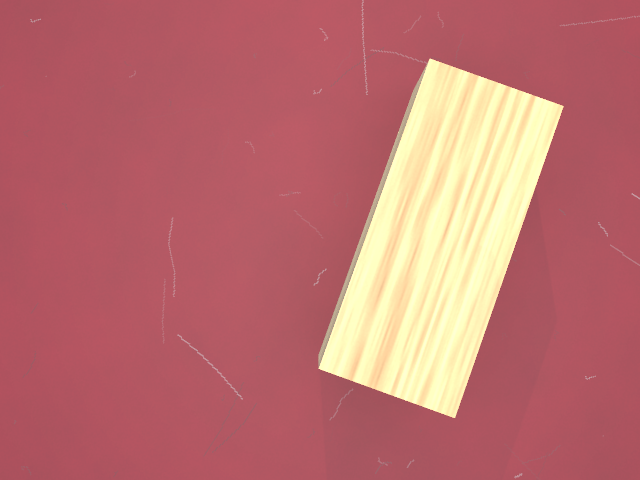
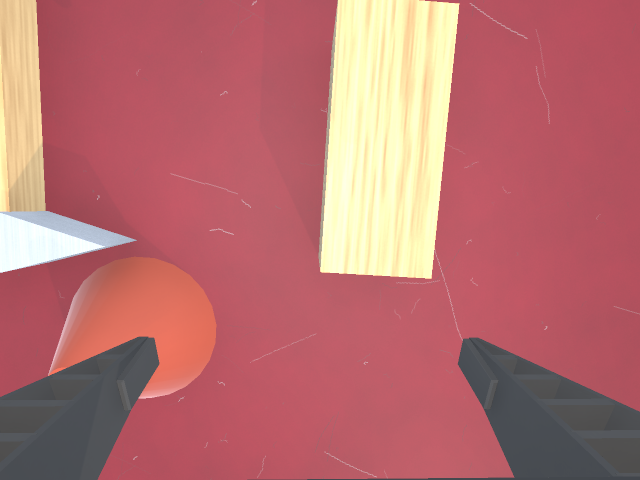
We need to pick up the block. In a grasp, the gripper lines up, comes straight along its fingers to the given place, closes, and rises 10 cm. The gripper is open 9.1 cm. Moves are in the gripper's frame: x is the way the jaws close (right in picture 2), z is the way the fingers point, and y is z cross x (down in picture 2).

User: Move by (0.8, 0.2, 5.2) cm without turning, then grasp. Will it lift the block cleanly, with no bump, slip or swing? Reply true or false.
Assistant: false

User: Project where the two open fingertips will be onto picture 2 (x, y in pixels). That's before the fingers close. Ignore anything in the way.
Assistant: (228, 275) and (428, 277)
